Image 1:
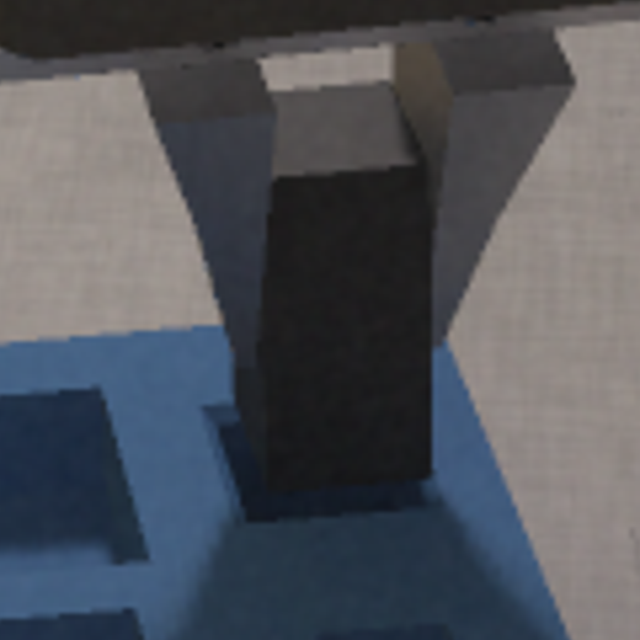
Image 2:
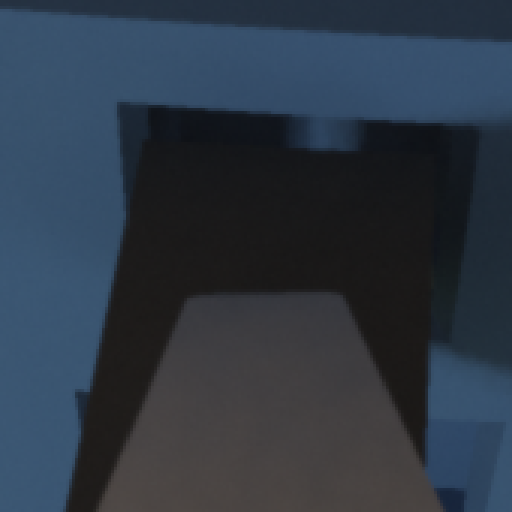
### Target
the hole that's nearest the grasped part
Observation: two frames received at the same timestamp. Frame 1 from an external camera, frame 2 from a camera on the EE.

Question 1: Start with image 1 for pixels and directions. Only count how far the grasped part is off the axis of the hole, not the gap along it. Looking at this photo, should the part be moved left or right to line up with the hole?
It should be moved left.
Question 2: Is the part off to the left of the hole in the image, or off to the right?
It's off to the right.
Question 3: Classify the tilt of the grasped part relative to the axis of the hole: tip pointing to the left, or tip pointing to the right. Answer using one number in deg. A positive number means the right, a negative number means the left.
0
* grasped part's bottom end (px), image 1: [331, 440]
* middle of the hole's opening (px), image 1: [319, 455]
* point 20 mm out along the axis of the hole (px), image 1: [316, 332]
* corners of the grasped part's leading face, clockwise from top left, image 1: [237, 403], [391, 388], [429, 478], [270, 494]
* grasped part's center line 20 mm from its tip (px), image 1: [329, 317]
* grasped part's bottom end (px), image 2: [288, 237]
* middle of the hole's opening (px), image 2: [294, 233]
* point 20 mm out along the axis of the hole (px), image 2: [272, 430]
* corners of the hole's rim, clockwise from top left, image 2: [143, 121], [453, 142], [429, 328], [155, 308]
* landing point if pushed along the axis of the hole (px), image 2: [290, 219]
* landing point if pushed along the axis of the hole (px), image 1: [332, 452]
